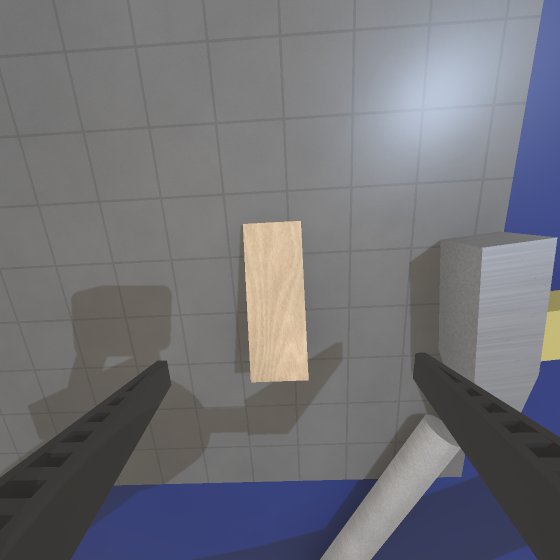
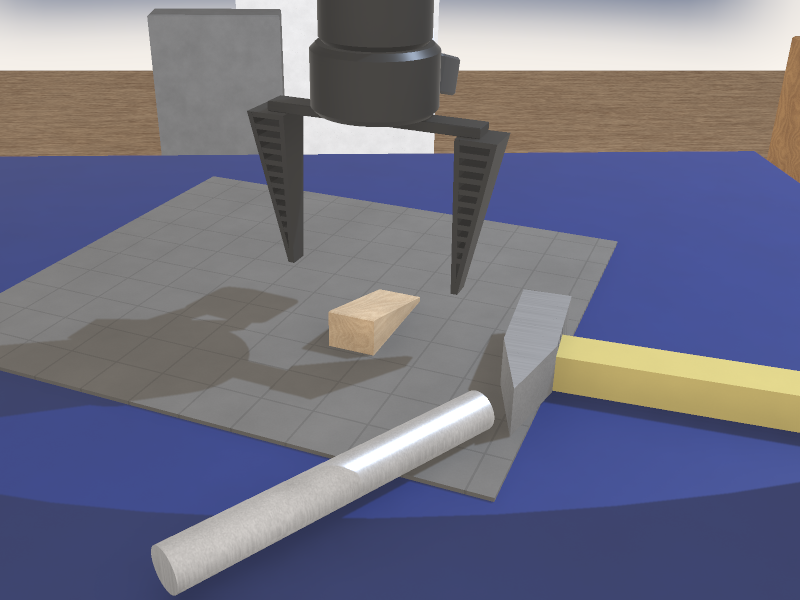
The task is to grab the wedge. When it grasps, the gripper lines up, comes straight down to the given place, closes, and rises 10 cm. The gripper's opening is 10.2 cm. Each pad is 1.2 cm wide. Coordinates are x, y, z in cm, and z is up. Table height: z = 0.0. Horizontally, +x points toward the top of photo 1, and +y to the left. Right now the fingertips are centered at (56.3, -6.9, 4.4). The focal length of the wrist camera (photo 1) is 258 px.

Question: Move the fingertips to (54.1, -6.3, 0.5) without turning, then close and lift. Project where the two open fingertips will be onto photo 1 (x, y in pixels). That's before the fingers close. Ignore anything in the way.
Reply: (191, 365) and (365, 360)

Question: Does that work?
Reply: Yes

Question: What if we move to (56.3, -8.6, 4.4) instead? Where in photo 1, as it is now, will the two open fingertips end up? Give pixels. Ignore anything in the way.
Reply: (210, 373) and (457, 366)

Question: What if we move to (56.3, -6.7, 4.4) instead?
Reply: (165, 372) and (410, 365)

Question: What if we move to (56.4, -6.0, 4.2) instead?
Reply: (150, 368) and (393, 361)

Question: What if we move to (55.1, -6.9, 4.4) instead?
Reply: (172, 396) and (410, 390)

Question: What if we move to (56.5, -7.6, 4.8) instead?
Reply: (181, 374) and (437, 367)

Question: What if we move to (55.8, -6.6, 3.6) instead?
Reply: (171, 372) and (398, 366)

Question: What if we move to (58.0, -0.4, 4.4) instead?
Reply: (5, 335) and (255, 327)

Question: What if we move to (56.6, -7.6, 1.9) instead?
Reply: (203, 339) and (405, 332)
